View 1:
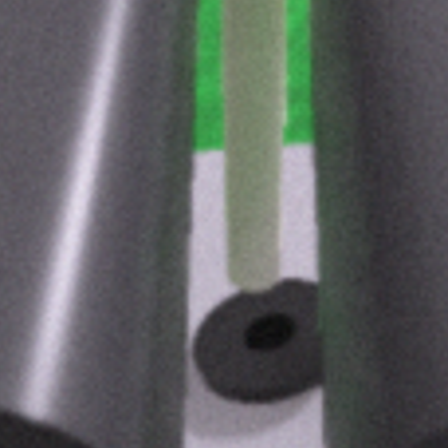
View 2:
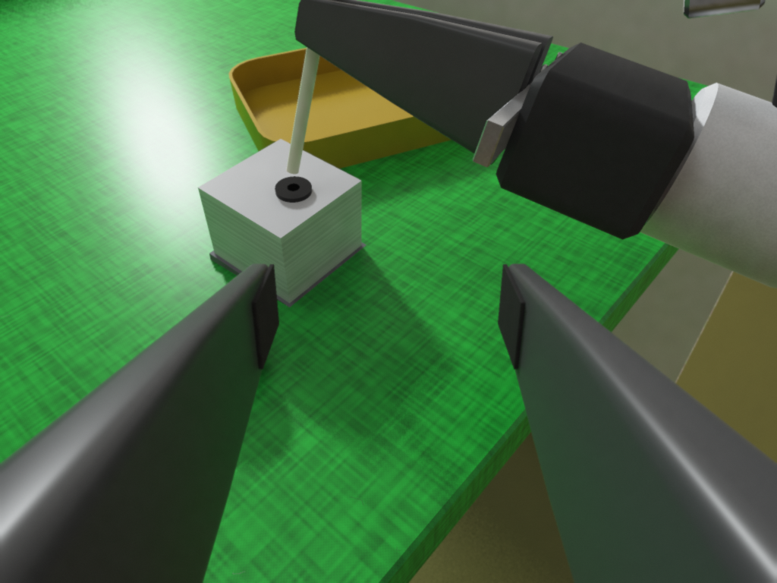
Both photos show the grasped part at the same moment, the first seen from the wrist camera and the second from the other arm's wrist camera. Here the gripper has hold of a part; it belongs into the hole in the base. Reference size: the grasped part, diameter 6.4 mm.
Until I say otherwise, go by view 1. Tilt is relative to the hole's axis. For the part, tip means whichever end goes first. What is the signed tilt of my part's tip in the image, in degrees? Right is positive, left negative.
-13°
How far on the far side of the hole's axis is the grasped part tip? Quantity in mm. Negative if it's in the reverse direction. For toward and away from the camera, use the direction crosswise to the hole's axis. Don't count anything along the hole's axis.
-0.2
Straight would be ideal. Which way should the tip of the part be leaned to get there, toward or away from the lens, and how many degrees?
Toward the lens, 10°
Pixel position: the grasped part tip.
(253, 271)
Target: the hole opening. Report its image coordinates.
(269, 332)
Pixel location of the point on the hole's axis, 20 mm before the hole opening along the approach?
(223, 205)
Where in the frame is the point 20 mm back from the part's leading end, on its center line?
(253, 144)
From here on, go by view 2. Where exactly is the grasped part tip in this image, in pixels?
(292, 171)
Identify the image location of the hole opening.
(293, 187)
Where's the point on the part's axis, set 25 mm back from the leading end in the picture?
(300, 125)
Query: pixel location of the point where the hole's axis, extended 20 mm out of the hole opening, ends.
(289, 155)
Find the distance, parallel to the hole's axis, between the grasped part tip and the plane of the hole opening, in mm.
9.8 mm
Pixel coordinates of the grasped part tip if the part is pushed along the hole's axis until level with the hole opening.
(294, 186)
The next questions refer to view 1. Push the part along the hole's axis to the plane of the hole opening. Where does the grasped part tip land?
(275, 331)
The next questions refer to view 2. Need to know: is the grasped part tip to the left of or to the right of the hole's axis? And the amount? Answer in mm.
0.4 mm right
